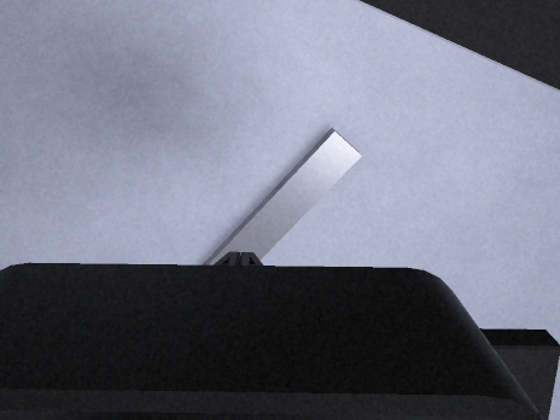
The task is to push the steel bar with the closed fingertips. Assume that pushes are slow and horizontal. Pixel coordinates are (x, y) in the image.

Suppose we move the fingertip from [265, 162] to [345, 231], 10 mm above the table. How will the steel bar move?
It slides, and turns clockwise by about 40° (seen from above).
